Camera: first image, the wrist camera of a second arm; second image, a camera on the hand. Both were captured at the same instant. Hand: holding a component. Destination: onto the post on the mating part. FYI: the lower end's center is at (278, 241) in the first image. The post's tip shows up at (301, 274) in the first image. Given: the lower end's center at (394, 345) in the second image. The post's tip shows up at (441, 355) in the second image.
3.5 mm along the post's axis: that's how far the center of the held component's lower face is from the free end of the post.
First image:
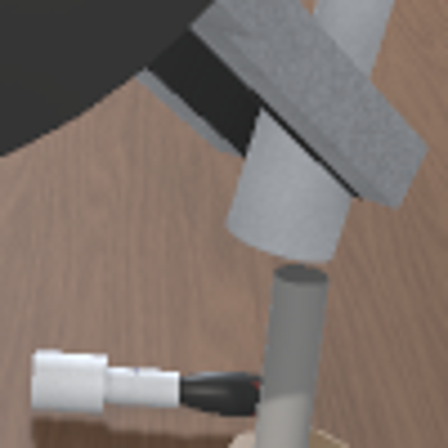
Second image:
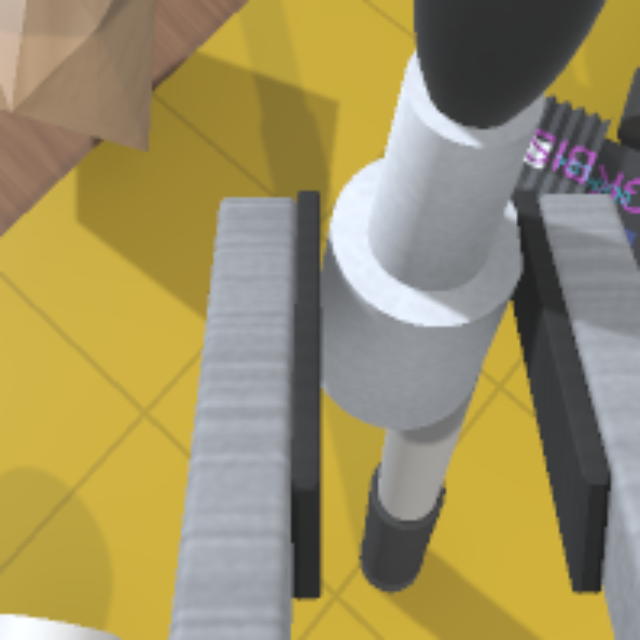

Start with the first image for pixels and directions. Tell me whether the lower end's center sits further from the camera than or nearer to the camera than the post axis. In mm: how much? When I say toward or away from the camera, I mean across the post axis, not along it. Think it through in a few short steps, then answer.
The first image: lower end at (278, 241), post at (301, 274)
The second image: lower end at (394, 345), post at (441, 355)
Let g be the gap along the axis, d the offset away from the first image's camera, and s the offset to the right in the first image
s ≈ -3.6 mm
In the first image it looks 4.2 mm out along the axis: 0.94 g + 0.35 d = 4.2
In the second image it looks -4.2 mm across the axis (right is positive): -0.79 d + 0.61 s = -4.2
Solving: g = 3.5 mm, d = 2.5 mm
Answer: 2.5 mm further

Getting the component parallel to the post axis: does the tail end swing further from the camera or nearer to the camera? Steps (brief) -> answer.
If it were straight, the component would be seen about 71° from end-on
It's seen about 75° from end-on
Its tail end leans 75 - 71 = 4° further from the camera, so its lower end points nearer to the camera
Answer: Nearer

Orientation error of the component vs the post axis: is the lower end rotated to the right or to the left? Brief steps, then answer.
Lower end at (278, 241)
30 mm back along its center line: (344, 34)
If it were straight, that would be at (303, 28)
The difference has a component of 42.3 px to the right
At about 7.55 px/mm, that's 42.3 / 7.55 = 5.6 mm
Its tail end leans asin(5.6 / 30) = 11° that way, so its lower end points to the left
Answer: Left
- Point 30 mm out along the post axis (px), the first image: (327, 62)
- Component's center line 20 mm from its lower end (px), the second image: (430, 228)
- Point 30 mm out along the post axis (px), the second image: (470, 238)
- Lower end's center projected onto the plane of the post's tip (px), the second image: (392, 356)
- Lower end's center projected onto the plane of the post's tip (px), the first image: (276, 265)
